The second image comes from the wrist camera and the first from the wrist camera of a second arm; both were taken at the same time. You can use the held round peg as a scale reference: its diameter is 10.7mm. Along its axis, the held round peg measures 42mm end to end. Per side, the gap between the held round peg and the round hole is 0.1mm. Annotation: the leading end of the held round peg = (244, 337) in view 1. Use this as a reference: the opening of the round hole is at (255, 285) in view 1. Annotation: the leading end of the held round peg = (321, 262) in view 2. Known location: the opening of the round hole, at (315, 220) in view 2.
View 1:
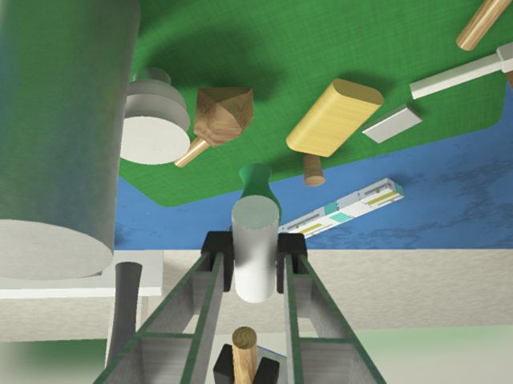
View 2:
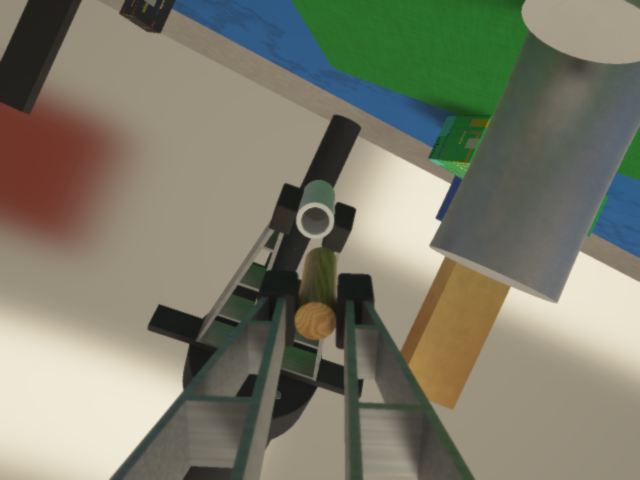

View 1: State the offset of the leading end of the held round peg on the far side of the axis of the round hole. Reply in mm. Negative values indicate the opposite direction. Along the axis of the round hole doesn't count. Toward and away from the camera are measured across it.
-1.7

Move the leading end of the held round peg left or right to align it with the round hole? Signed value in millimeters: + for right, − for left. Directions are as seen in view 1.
+4.6

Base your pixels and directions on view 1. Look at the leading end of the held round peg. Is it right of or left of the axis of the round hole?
left

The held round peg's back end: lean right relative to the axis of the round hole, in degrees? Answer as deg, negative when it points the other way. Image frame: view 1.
0.0
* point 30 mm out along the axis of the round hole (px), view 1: (255, 326)
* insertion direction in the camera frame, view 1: [0.00, -0.71, -0.70]
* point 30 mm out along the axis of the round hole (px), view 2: (311, 246)
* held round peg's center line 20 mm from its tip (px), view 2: (318, 286)
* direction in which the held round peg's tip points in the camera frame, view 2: [0.04, -0.32, 0.95]
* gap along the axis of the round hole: 36.3 mm
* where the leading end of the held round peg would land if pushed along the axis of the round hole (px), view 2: (324, 229)
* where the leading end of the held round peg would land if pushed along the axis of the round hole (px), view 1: (242, 289)

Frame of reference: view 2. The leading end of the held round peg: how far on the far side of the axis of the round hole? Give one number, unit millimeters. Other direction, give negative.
+2.9

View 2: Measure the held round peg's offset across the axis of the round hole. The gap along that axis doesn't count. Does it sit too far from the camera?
Yes.

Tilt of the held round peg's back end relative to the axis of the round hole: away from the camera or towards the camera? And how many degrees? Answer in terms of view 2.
0.0°
